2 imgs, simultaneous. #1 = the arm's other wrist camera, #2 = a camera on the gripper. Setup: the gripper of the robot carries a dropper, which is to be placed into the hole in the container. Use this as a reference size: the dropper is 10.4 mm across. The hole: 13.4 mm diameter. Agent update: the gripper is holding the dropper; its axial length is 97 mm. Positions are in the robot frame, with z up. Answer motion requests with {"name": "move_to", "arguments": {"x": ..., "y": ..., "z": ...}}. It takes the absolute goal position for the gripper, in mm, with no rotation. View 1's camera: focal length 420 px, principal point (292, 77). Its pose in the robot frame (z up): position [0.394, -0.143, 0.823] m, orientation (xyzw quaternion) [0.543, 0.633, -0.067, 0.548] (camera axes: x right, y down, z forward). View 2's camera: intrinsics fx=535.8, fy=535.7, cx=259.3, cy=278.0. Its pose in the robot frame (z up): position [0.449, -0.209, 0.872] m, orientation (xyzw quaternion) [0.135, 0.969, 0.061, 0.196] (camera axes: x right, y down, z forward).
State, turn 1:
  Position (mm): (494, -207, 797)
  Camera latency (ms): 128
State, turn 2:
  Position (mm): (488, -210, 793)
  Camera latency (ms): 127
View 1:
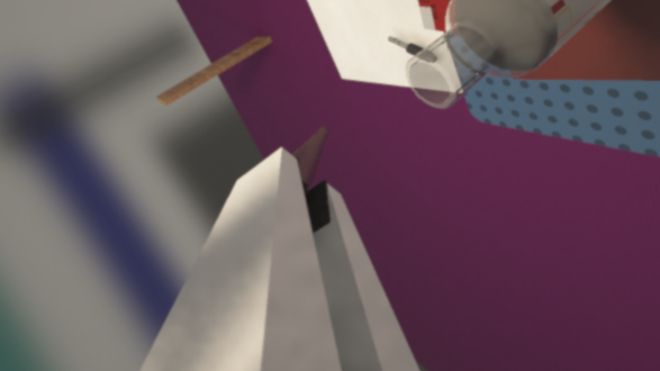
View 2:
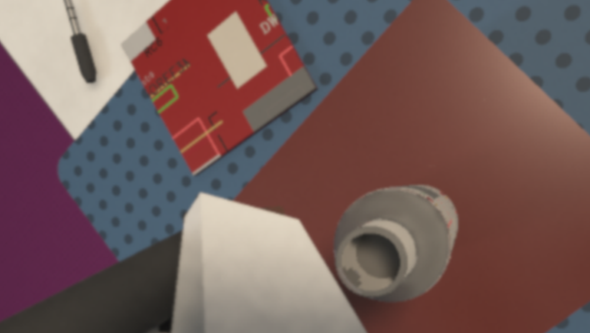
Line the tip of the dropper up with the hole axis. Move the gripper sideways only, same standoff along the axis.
{"name": "move_to", "arguments": {"x": 479, "y": -194, "z": 793}}
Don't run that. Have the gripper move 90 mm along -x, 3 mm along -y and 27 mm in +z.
{"name": "move_to", "arguments": {"x": 398, "y": -213, "z": 820}}
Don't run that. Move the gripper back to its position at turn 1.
{"name": "move_to", "arguments": {"x": 494, "y": -207, "z": 797}}
